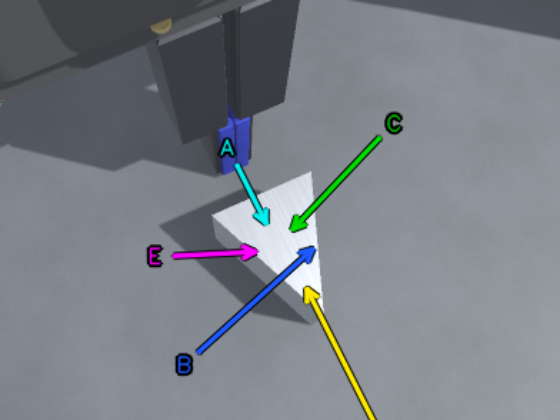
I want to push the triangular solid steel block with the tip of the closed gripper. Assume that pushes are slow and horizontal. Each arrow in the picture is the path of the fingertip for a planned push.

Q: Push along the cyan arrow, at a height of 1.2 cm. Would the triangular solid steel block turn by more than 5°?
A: No.
